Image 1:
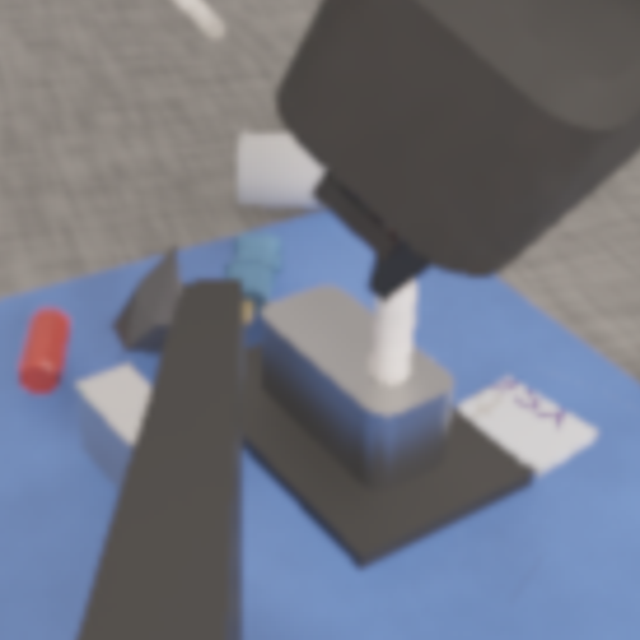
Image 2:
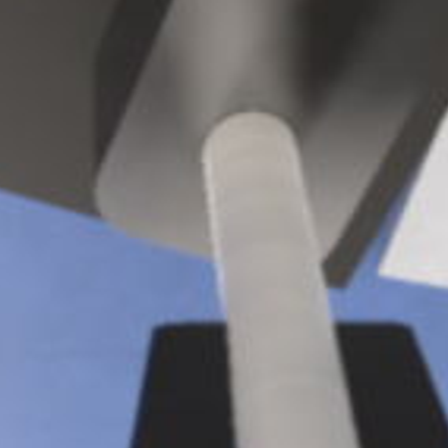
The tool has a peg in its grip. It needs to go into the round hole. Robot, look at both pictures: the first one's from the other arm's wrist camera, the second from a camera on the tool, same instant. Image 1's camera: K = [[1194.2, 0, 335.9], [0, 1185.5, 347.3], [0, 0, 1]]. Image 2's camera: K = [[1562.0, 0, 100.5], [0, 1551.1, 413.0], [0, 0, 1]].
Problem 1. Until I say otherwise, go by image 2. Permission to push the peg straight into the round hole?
Yes. It's lined up and straight, so slide it straight in.

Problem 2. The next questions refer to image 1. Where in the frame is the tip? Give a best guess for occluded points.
(389, 373)

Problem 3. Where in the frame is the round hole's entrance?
(389, 373)

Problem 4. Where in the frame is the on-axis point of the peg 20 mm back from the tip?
(395, 306)

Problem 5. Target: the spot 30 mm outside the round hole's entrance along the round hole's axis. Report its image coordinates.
(397, 271)

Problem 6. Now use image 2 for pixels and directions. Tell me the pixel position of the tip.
(249, 151)

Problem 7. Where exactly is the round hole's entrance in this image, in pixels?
(249, 150)

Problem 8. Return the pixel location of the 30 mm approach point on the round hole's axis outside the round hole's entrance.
(280, 341)

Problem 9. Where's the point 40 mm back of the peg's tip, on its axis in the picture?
(293, 421)

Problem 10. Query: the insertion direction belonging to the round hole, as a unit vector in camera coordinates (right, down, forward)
[-0.01, -0.66, 0.75]

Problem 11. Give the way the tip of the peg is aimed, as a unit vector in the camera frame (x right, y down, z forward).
[-0.01, -0.66, 0.75]

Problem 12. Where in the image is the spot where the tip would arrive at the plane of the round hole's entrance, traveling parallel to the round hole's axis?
(249, 151)

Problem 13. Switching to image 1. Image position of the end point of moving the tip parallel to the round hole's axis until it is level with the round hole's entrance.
(389, 373)
